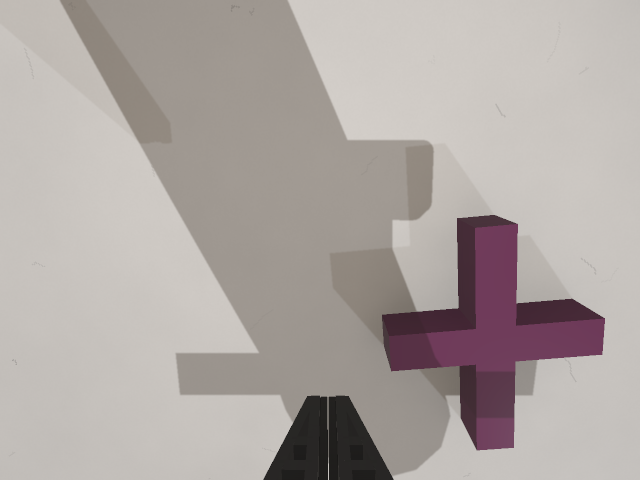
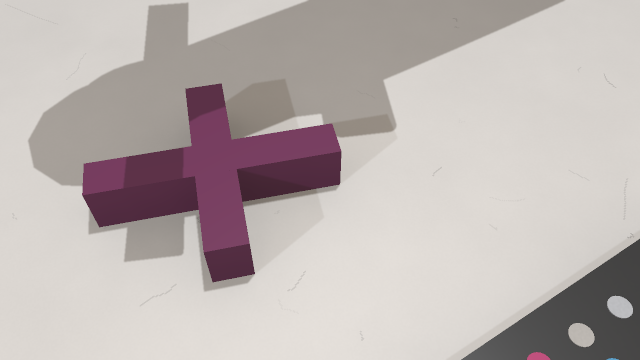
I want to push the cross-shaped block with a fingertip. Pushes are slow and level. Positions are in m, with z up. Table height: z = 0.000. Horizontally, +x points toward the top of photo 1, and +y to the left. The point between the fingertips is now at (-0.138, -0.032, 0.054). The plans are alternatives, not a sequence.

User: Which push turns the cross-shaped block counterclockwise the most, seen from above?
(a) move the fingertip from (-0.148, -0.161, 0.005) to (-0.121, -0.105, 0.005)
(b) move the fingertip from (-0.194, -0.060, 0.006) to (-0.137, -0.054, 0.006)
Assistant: (a)
